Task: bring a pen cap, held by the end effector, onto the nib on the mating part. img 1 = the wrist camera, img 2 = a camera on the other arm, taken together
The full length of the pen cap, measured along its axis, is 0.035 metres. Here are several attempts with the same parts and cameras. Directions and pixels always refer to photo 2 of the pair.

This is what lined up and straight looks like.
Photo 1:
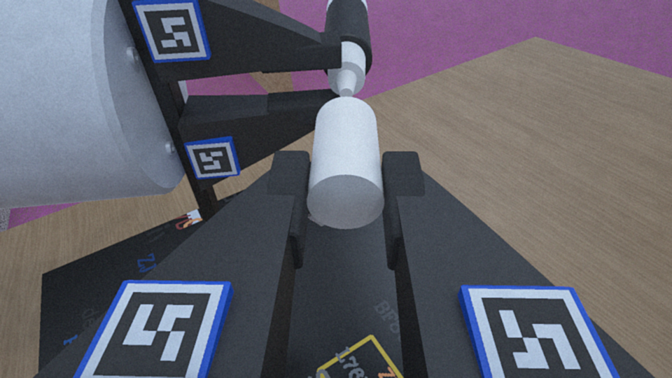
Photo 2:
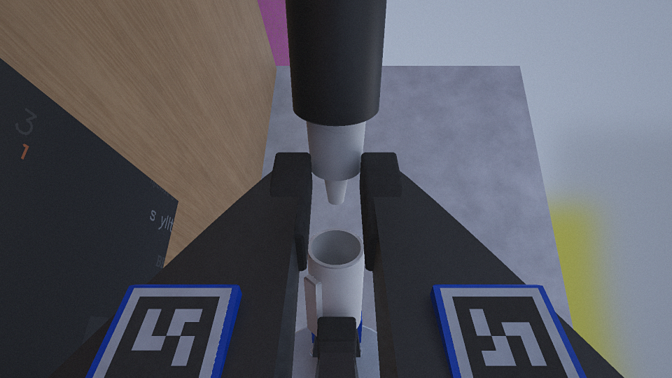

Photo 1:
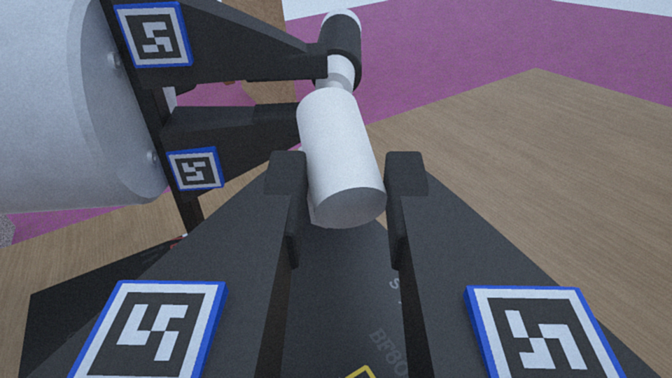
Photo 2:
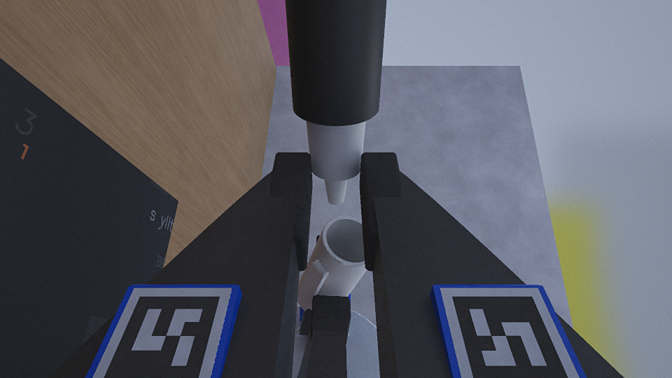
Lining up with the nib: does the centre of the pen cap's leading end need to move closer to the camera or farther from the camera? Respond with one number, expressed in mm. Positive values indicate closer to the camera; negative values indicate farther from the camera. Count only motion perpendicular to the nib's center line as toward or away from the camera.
-0.6
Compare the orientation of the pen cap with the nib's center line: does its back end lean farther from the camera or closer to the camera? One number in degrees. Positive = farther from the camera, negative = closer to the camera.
13
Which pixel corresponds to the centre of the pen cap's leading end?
(350,239)

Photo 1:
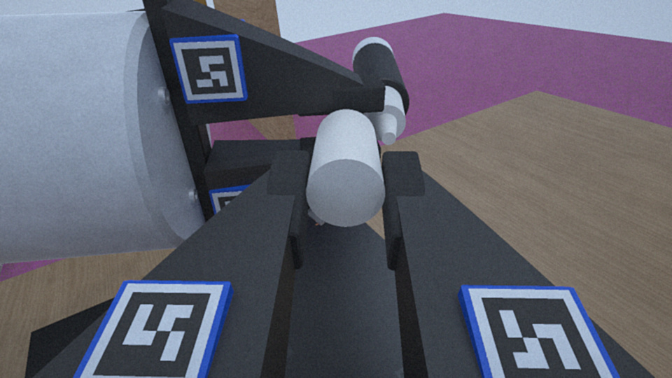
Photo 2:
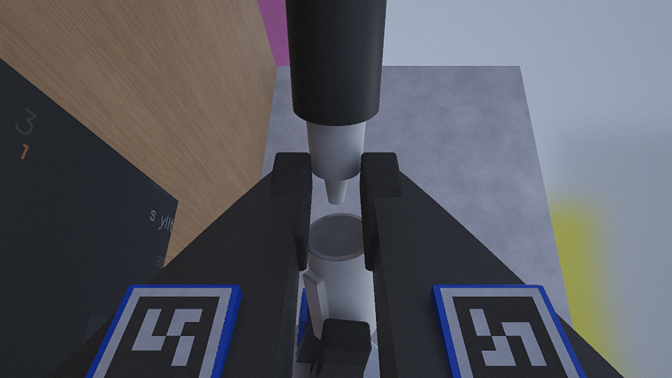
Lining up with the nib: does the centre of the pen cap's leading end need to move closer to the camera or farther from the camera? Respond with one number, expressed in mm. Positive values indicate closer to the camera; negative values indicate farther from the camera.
-13.5
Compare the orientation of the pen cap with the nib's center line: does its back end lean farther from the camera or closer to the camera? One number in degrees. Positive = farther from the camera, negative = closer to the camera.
0
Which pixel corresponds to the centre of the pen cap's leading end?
(339,234)

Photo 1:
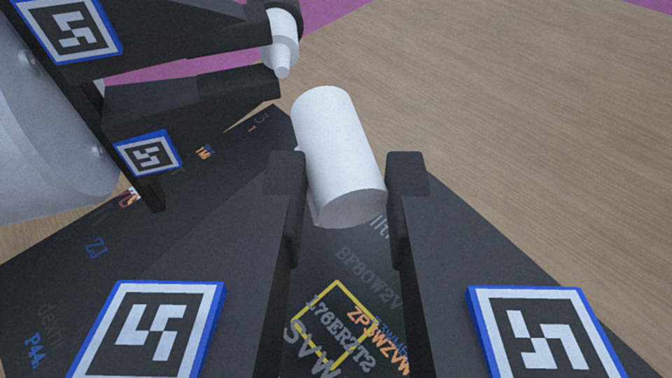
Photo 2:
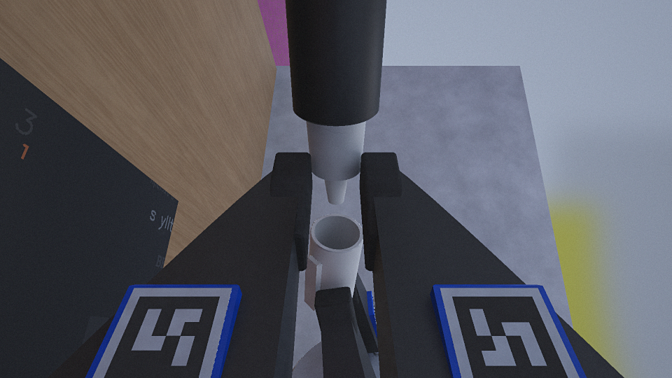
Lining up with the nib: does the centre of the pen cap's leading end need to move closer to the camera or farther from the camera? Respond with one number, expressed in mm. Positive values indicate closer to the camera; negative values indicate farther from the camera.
9.9
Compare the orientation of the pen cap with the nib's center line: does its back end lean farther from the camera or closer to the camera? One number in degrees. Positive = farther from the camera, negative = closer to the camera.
5
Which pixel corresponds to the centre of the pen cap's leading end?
(337,231)
